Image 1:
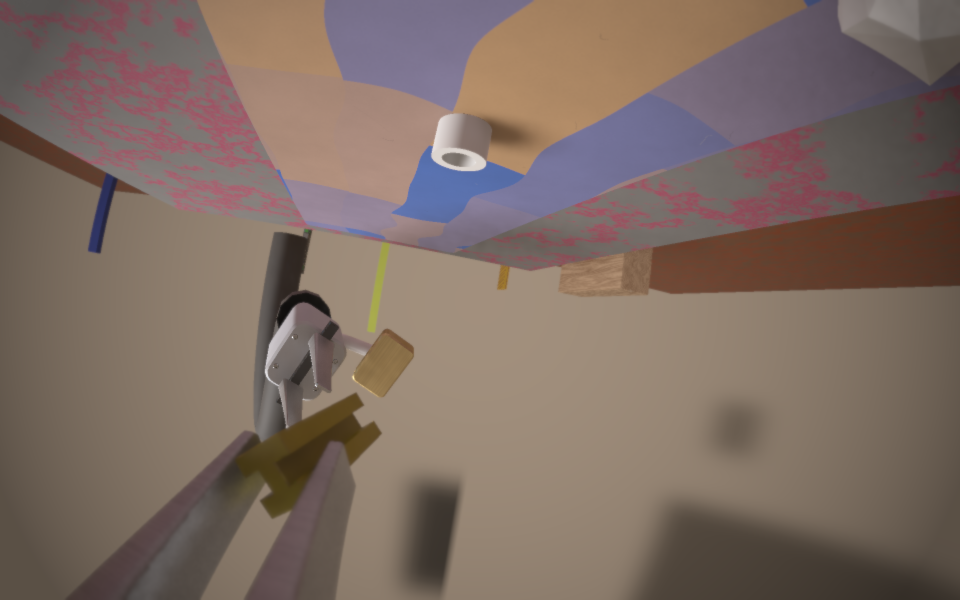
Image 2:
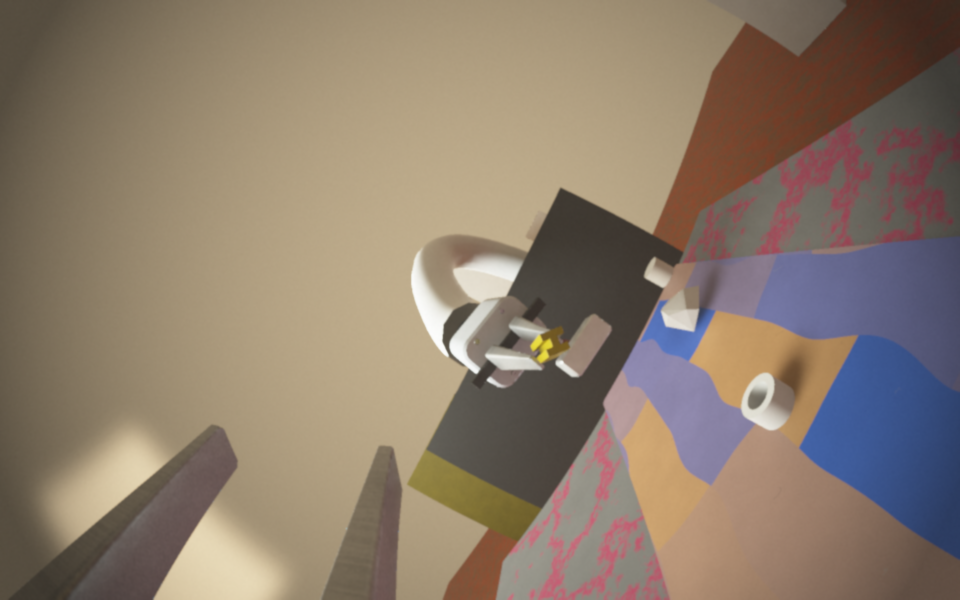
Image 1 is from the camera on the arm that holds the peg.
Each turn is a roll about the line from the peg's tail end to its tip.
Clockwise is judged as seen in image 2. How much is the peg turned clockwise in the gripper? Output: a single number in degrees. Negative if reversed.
30.9
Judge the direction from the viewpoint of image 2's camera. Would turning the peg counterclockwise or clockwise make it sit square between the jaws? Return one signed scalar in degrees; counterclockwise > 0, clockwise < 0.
30.9
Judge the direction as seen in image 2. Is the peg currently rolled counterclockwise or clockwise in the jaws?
Clockwise
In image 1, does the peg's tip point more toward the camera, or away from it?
Away
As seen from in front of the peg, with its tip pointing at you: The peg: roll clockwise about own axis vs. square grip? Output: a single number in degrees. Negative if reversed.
30.9
